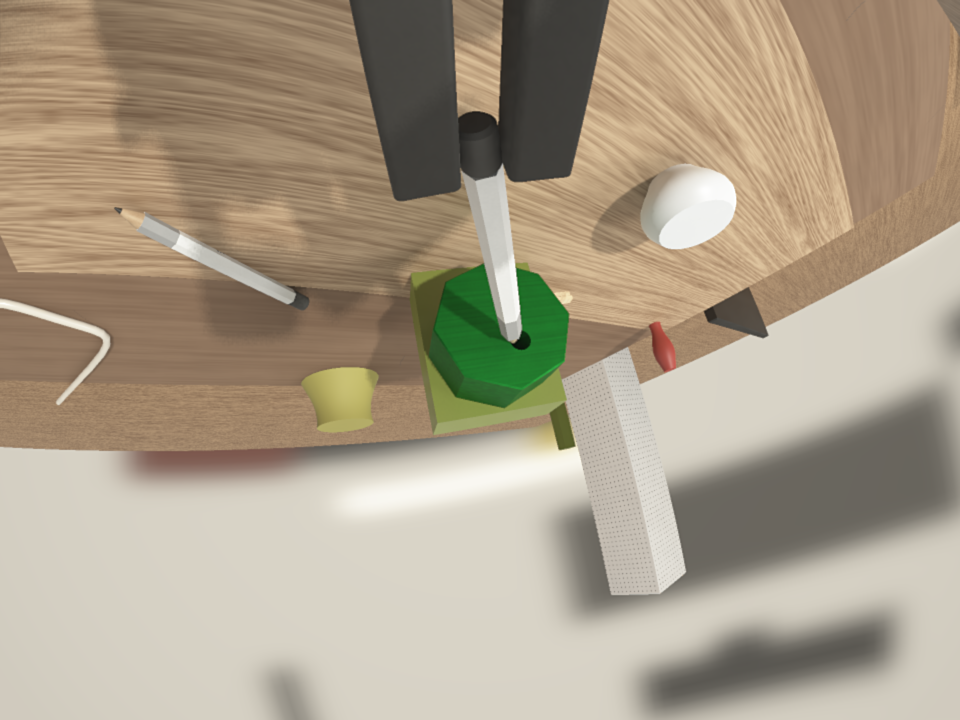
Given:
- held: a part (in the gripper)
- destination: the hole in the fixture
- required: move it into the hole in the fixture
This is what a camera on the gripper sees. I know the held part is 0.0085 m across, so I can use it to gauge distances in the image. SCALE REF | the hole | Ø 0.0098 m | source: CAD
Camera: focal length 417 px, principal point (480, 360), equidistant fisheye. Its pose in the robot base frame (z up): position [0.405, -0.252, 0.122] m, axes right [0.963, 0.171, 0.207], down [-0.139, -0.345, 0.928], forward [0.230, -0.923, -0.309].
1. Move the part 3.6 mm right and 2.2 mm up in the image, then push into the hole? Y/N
No. Swing the part's back end 17° right and 4° up in the image, pivoting on its leading end. Then make that move, and guide it straight in.

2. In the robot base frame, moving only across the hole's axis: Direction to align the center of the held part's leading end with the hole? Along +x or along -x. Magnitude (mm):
+x, 4.0 mm

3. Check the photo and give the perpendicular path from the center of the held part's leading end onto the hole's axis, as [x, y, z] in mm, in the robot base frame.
[4.0, 0.0, -1.3]

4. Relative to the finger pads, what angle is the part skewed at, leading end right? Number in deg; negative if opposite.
8

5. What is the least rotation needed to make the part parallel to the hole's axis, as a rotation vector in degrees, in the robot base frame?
[0, 0, -18]

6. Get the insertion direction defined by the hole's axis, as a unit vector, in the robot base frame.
[0.00, -1.00, 0.00]

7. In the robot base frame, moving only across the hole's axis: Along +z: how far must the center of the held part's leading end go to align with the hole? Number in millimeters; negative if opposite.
-1.3

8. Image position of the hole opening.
(520, 339)

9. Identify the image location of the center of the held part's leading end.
(513, 342)

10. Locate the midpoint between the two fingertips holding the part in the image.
(479, 169)

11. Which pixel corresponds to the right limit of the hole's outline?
(530, 340)

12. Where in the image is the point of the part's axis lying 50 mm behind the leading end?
(504, 292)

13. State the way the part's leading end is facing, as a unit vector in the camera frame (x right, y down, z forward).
[0.13, 0.29, 0.95]

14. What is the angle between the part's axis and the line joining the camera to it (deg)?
19°

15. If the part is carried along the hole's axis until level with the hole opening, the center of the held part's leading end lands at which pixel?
(512, 343)
